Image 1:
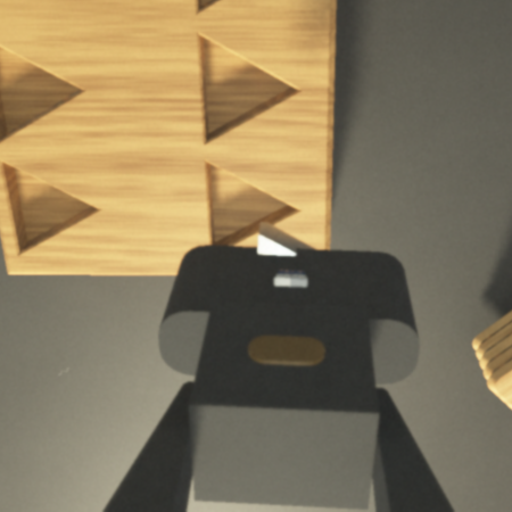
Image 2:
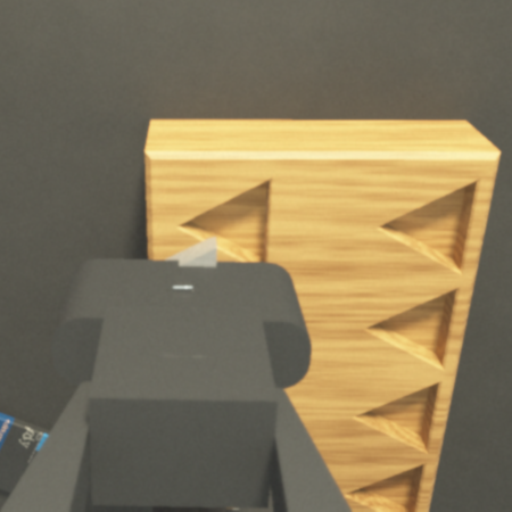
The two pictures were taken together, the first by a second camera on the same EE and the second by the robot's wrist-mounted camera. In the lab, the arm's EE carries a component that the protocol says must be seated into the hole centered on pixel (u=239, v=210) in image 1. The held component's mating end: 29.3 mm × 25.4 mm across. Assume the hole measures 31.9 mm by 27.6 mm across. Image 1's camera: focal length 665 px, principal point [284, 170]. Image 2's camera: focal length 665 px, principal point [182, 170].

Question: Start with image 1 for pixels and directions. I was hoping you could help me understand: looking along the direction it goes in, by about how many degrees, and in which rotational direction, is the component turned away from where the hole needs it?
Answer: 2° clockwise

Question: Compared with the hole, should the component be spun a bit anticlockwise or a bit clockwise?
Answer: anticlockwise

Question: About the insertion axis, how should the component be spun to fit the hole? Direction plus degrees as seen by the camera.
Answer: CCW 2°

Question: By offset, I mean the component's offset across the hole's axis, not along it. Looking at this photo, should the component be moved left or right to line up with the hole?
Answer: It should be moved left.

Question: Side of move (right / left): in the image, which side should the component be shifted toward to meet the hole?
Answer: Left

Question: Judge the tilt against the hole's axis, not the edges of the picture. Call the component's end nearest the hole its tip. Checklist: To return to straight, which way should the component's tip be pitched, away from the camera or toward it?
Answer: The tip should be pitched 3° away from the camera.
